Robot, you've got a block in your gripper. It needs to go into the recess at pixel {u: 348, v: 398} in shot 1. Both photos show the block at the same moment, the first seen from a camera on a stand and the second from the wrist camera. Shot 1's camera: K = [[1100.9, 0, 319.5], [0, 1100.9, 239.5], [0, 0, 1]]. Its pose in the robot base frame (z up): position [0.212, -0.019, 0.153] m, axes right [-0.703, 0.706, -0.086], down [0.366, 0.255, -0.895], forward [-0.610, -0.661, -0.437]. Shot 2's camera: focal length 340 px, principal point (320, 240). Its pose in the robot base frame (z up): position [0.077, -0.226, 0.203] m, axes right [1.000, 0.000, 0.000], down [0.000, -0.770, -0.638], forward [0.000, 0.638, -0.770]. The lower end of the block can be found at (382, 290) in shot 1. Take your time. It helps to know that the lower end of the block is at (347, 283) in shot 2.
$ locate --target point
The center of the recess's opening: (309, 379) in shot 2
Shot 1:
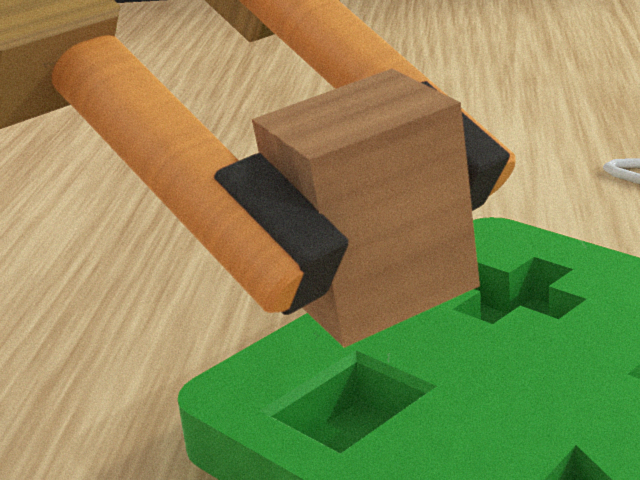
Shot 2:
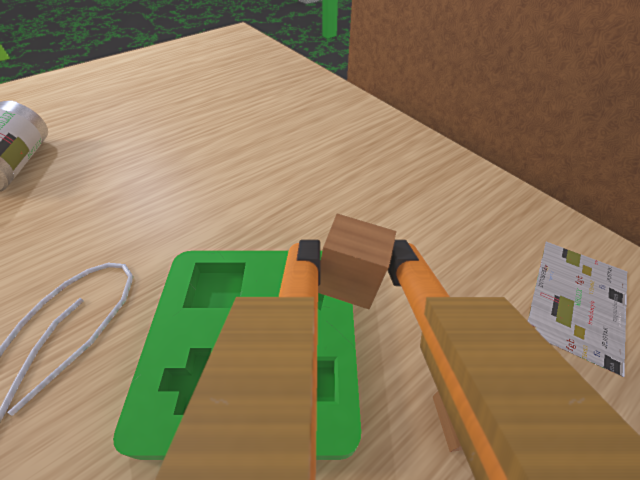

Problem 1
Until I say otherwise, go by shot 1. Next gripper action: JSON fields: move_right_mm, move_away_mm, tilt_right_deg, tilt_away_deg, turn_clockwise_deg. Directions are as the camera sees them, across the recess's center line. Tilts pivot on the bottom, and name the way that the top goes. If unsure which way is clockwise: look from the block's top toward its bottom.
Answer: {"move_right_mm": -8.3, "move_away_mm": 35.7, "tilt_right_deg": 4, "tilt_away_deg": 4, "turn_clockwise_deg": -17}
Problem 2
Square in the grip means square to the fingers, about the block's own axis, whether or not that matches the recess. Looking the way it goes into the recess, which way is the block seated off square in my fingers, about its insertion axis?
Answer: Clockwise
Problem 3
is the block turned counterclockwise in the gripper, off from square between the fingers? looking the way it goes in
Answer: no
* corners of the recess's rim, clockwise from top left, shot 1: (270, 410), (356, 355), (426, 386), (339, 446)
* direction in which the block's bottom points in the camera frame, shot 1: [0.16, 0.85, 0.50]
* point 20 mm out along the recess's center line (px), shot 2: (308, 366)
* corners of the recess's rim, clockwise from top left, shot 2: (284, 359), (334, 359), (335, 400), (281, 400)
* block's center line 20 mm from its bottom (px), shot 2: (354, 259)
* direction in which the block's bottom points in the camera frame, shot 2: [-0.10, 0.64, 0.77]
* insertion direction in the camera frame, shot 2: [0.00, 0.64, 0.77]
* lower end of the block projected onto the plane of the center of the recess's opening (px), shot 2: (342, 325)
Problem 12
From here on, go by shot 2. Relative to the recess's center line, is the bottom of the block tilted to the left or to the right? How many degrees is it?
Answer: 6 deg left
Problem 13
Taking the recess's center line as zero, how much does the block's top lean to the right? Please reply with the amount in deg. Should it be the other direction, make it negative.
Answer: +6
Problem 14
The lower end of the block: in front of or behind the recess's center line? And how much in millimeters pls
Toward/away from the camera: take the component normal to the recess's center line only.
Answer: 32 mm behind
